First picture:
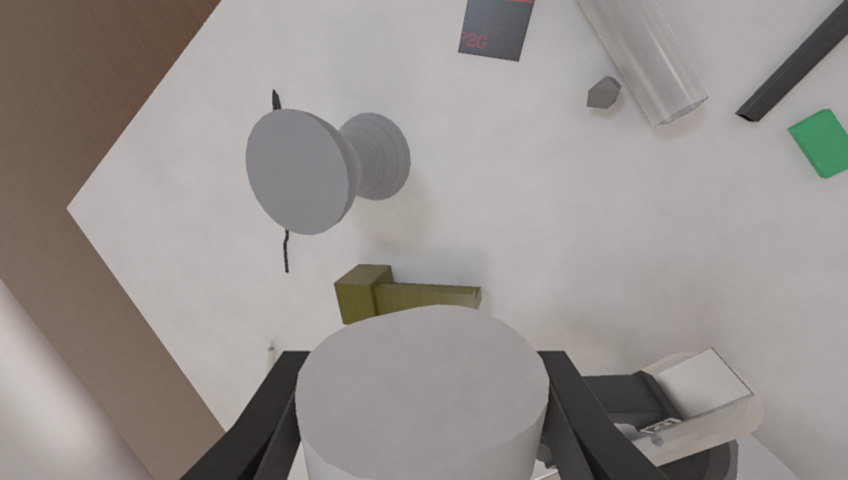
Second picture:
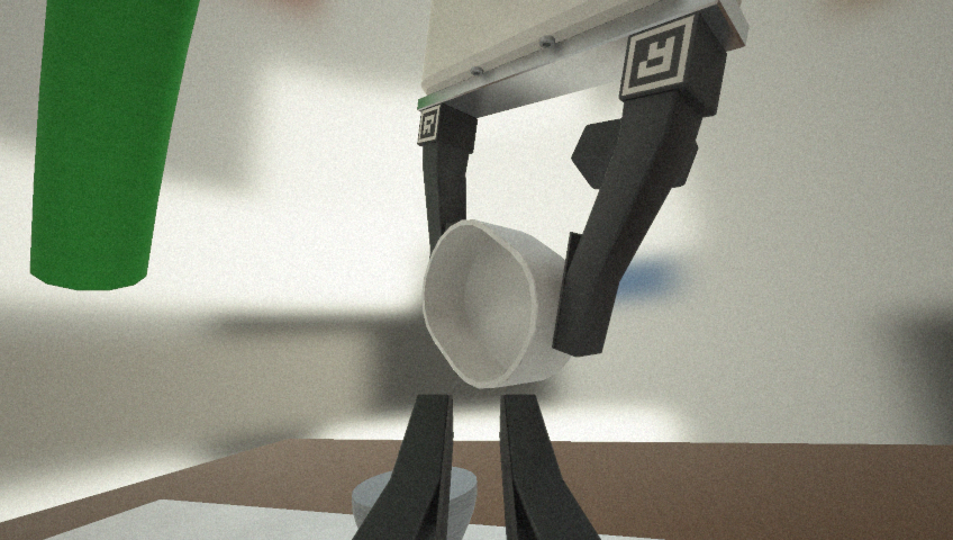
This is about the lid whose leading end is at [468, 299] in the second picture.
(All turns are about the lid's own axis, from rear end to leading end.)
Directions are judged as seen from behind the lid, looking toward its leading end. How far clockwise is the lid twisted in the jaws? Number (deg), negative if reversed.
-23
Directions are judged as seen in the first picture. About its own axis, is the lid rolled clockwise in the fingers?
no
